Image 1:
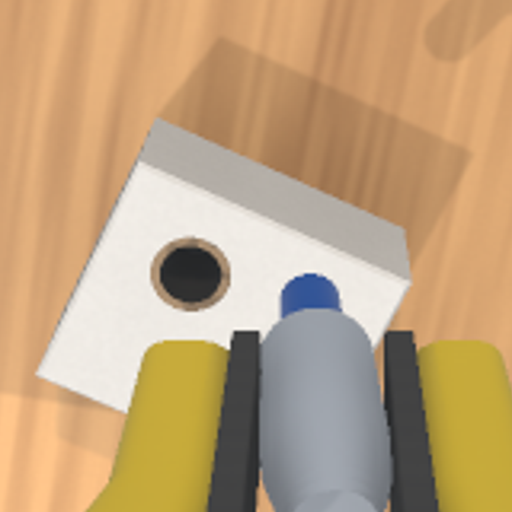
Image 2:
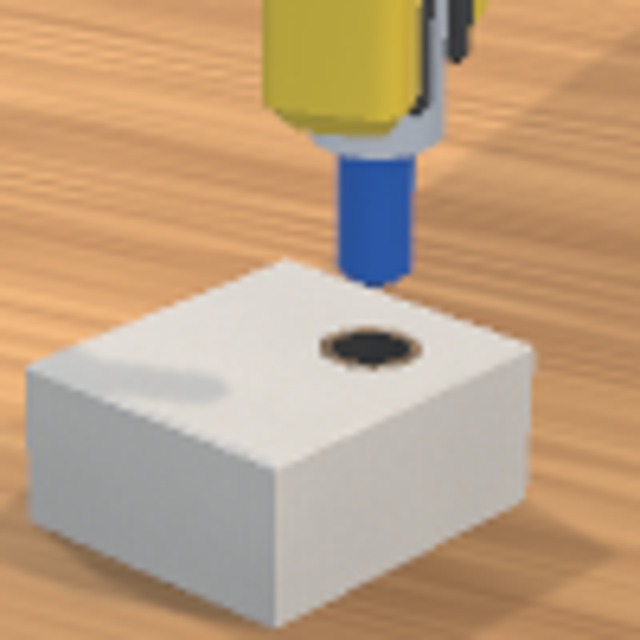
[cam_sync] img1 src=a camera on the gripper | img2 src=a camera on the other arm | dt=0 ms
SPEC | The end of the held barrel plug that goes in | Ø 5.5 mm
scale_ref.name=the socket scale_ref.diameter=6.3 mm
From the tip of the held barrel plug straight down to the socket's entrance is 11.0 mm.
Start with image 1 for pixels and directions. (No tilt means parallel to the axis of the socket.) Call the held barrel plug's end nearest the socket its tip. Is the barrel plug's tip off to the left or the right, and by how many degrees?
The left, 4°
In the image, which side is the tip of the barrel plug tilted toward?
Left
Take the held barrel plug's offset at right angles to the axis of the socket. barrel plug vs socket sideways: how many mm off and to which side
11 mm, right
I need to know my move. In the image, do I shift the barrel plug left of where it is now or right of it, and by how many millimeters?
Left of it, 11 mm
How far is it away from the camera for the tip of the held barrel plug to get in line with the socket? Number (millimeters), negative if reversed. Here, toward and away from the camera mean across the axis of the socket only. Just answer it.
5
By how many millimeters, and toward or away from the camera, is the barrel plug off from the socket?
5 mm toward the camera.
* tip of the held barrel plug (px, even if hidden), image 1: (309, 297)
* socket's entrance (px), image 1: (190, 274)
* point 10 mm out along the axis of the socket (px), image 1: (179, 323)
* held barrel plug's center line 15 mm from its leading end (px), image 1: (318, 387)
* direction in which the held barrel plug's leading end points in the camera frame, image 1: [-0.06, -0.22, 0.97]
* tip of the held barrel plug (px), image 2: (375, 275)
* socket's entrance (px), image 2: (370, 348)
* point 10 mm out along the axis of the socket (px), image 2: (373, 225)
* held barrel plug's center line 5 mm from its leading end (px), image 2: (375, 211)
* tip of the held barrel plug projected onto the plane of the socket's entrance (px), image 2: (371, 415)
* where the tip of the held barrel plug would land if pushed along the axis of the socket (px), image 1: (310, 244)
